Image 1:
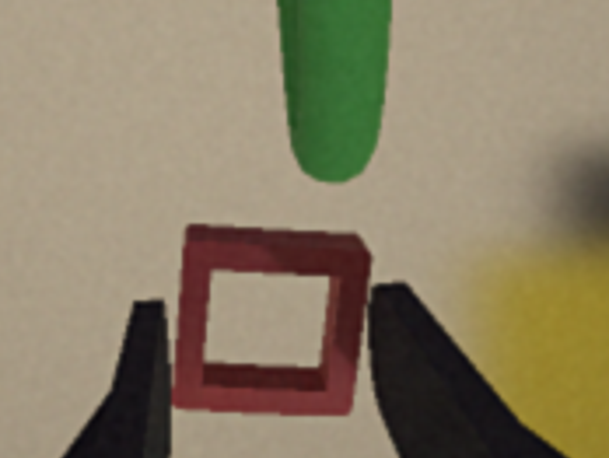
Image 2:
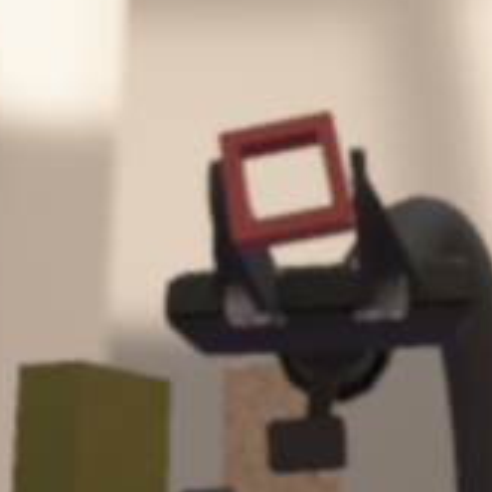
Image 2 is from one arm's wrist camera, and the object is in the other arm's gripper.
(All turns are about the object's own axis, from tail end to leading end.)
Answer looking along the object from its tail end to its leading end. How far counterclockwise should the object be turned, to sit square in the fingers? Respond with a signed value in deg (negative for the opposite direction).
8
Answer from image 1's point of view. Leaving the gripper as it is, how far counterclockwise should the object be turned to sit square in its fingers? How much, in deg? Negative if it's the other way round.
8
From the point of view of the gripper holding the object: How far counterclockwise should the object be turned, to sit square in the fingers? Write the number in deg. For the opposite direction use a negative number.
8
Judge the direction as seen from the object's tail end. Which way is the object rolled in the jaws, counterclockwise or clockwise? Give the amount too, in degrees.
8° clockwise
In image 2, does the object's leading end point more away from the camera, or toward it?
Toward
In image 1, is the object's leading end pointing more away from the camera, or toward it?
Away
